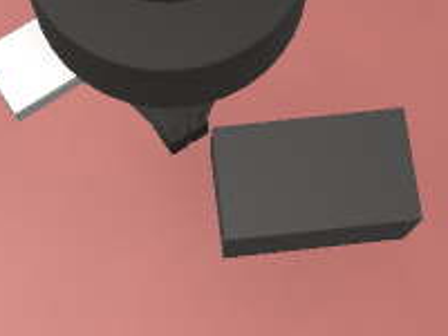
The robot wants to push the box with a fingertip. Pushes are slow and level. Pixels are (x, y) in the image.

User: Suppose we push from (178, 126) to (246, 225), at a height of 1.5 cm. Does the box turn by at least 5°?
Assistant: Yes.

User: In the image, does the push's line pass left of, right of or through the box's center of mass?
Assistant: Left of it

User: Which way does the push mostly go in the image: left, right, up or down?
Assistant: down
